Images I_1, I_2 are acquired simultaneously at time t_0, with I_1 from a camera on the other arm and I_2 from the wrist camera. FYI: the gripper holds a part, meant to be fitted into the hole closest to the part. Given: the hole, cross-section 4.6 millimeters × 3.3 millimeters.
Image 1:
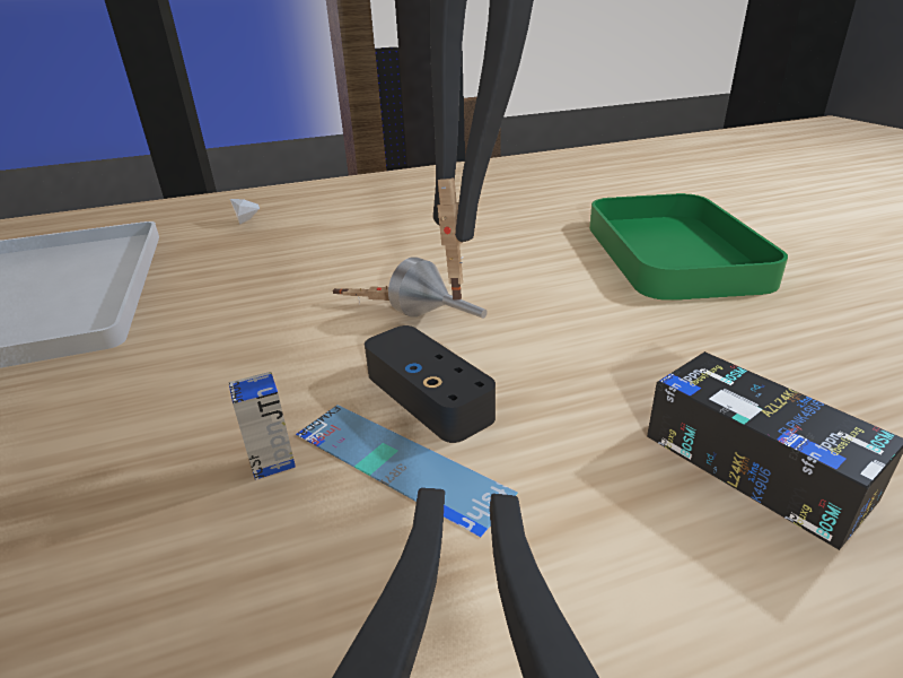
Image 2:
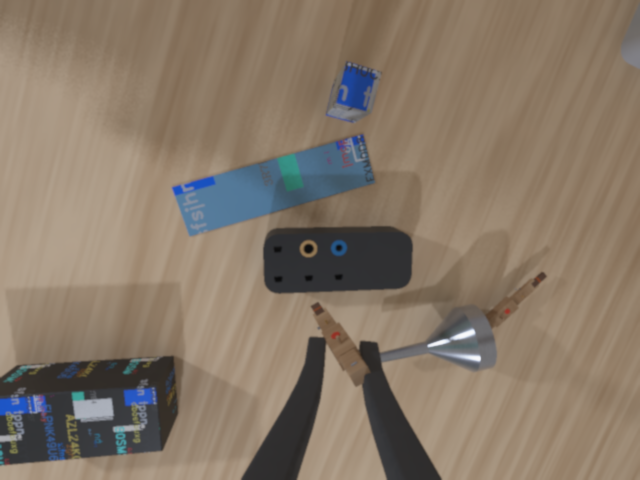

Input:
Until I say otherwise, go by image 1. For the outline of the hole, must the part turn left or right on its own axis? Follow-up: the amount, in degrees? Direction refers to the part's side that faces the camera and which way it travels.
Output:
Hard to tell from this view: somewhere between 30° left and 3° right. A closer look or another angle would help.
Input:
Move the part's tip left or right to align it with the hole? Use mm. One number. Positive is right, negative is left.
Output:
-0.8
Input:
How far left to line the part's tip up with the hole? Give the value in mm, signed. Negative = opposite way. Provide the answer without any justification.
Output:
0.8
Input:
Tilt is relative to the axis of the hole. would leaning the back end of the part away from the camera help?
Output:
no
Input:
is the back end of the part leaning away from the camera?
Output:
yes
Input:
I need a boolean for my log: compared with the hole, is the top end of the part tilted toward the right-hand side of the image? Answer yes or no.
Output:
no
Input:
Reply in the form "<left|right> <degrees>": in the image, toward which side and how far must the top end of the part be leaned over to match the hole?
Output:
right 3
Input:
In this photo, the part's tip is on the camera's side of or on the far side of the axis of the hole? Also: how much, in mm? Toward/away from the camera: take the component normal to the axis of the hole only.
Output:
Far side, 0.8 mm
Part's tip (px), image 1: (457, 299)
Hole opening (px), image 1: (458, 369)
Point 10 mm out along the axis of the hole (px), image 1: (457, 353)
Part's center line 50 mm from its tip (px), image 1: (447, 191)
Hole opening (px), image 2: (308, 278)
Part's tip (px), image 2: (315, 306)
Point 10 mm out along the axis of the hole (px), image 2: (310, 283)
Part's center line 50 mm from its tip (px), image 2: (355, 367)
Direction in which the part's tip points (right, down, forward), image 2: [-0.30, -0.23, 0.93]
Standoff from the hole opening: 40.0 mm
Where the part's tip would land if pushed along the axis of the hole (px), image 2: (309, 280)
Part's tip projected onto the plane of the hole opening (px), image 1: (460, 368)
